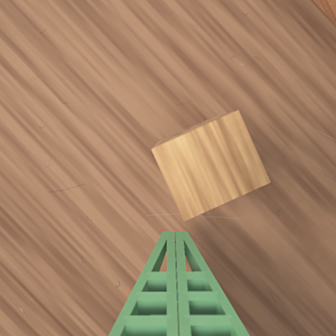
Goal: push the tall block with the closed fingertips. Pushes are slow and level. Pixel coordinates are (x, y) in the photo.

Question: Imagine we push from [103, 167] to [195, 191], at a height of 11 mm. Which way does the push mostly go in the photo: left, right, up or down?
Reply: right

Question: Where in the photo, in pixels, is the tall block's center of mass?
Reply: [199, 156]

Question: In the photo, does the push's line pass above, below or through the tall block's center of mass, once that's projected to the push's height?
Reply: Below it

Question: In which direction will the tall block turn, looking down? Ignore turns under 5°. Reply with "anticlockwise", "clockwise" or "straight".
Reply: anticlockwise
